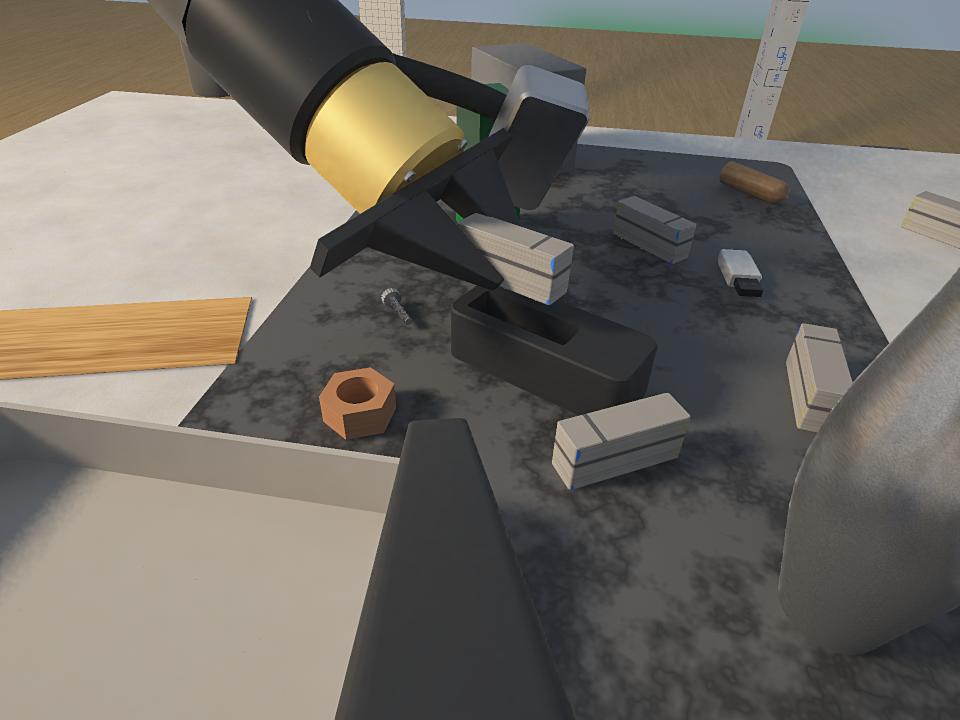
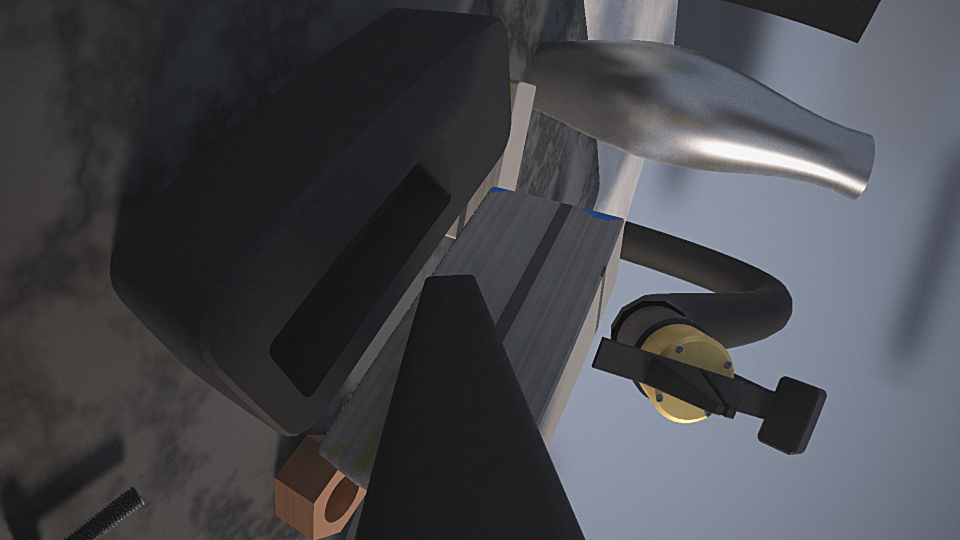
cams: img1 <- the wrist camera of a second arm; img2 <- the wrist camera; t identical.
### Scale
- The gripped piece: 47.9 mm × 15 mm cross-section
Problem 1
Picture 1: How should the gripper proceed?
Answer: Swing the gripped piece's rear end 2.4° toward the camera, pivoting on its leading end. Shift the gripped piece 6.9 mm right and 4.8 mm toward the camera. Then slide it straight in.
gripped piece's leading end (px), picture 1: (509, 280)
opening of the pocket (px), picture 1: (523, 316)
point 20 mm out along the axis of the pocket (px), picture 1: (526, 276)
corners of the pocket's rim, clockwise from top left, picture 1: (466, 305), (487, 290), (582, 327), (563, 346)
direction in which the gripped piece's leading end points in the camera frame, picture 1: [-0.06, 0.81, 0.58]
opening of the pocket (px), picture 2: (377, 258)
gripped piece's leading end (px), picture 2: (427, 326)
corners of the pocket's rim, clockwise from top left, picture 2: (443, 133), (452, 198), (308, 401), (265, 350)
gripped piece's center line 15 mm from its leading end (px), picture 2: (523, 361)
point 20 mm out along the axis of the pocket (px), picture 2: (486, 297)
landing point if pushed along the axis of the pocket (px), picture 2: (347, 293)
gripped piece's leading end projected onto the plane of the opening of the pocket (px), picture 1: (507, 309)
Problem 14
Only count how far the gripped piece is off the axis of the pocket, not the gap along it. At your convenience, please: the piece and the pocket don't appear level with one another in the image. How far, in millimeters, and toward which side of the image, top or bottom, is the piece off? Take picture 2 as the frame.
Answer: Toward the bottom, 7.0 mm
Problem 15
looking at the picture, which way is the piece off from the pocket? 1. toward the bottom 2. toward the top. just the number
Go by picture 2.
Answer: 1
